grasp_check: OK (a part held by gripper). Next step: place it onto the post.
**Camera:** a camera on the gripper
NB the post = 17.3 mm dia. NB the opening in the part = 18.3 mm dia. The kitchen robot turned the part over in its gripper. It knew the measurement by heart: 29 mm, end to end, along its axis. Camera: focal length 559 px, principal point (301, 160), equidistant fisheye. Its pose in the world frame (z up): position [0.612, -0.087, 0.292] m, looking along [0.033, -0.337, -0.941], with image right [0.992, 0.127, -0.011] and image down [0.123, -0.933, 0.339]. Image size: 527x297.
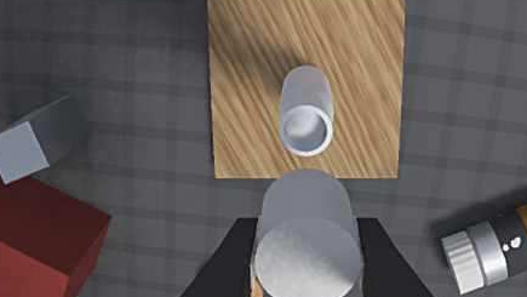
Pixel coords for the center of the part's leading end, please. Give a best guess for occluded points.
(306, 208)
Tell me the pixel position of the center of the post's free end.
(305, 131)
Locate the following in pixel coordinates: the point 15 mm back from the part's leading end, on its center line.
(307, 235)
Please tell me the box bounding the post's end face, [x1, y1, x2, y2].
[279, 105, 332, 156]
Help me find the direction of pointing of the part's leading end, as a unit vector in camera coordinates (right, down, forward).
[0.00, -0.34, 0.94]
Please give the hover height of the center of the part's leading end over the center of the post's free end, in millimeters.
38.7
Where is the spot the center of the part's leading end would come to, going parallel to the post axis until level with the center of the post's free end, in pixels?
(306, 159)
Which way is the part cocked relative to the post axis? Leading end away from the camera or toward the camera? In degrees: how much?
0.1° toward
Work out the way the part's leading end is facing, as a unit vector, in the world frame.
[-0.01, 0.00, -1.00]
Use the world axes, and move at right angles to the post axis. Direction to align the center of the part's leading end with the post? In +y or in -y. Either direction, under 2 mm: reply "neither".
+y
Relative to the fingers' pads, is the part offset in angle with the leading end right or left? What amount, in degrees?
0.7° left
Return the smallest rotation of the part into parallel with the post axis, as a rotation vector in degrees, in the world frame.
[0, -1, 0]
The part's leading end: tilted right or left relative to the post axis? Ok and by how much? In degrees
0.8° left
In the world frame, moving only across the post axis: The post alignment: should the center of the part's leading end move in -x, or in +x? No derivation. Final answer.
-x
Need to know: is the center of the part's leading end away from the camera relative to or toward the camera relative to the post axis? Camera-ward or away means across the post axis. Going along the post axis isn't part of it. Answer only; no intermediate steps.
away
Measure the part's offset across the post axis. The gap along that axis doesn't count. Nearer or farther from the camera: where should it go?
nearer
